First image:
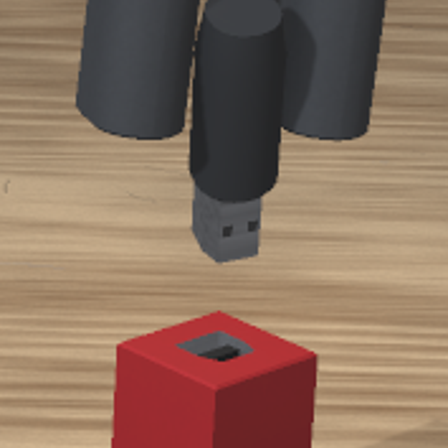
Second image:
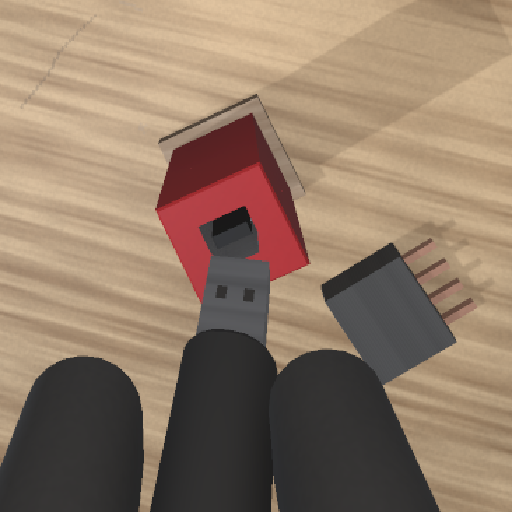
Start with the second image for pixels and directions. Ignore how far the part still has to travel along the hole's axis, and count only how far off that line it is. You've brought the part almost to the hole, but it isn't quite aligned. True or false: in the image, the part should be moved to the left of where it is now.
True
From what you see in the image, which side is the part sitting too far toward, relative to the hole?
The right
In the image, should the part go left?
Yes
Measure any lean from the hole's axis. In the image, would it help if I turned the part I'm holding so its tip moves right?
No
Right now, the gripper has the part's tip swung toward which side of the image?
Right
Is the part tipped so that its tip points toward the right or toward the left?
Its tip points toward the right.
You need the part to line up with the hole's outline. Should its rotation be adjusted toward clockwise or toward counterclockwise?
It should be adjusted toward counterclockwise.
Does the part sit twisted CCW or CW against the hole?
It sits twisted 25° CW.
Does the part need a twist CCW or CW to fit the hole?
It needs a 25° twist CCW.
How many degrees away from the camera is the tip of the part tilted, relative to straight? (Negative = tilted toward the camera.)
-20°
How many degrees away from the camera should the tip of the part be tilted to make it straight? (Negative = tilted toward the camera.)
20°
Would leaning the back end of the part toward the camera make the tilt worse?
No
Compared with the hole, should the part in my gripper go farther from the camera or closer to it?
It should go farther from the camera.
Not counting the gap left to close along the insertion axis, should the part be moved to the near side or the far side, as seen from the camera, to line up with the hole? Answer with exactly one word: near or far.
far
